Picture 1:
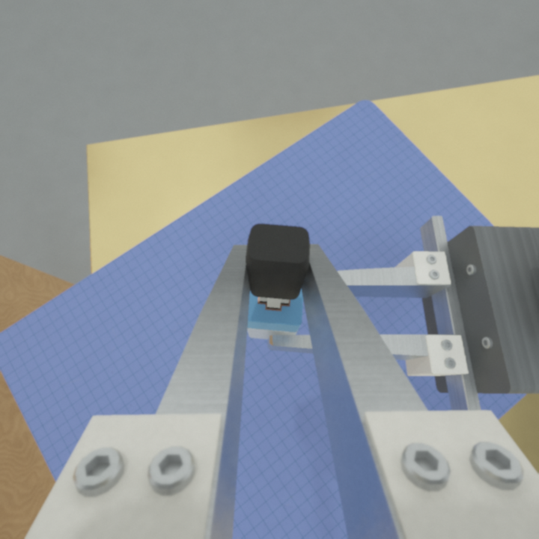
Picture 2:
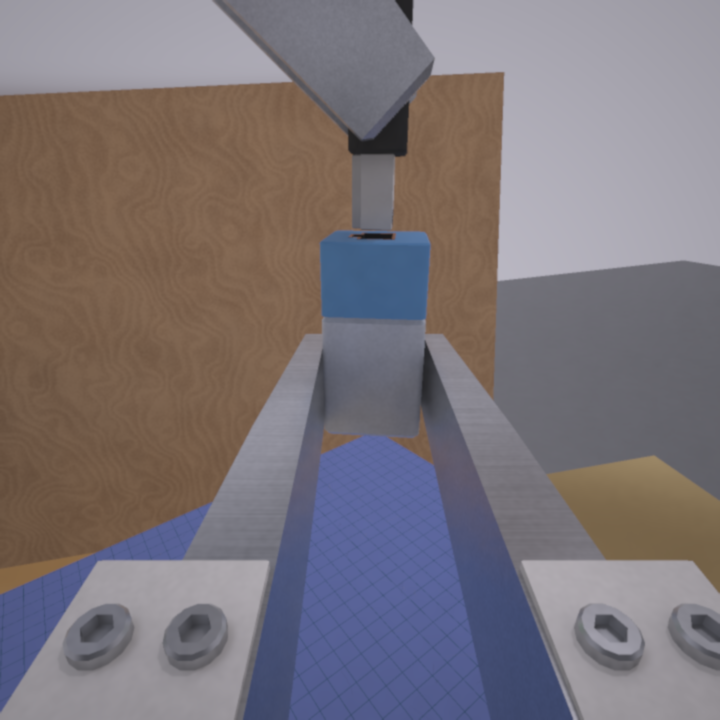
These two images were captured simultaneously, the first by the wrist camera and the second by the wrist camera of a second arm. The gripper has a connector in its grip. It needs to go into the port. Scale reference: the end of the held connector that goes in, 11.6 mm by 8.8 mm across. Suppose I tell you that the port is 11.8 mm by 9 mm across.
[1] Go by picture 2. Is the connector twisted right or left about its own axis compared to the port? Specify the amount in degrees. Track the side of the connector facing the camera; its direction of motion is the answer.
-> 0 degrees
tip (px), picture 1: (274, 294)
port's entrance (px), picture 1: (274, 295)
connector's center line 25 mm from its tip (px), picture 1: (276, 273)
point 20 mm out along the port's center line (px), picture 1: (275, 280)
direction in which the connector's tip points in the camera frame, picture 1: [-0.01, 0.34, 0.94]
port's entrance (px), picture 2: (377, 236)
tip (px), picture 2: (377, 227)
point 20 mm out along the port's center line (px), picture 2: (379, 138)
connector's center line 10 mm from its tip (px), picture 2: (378, 180)
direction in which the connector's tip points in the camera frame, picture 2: [-0.01, 0.93, 0.37]
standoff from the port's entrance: 2 mm
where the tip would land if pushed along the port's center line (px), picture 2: (377, 236)
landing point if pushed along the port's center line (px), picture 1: (274, 295)
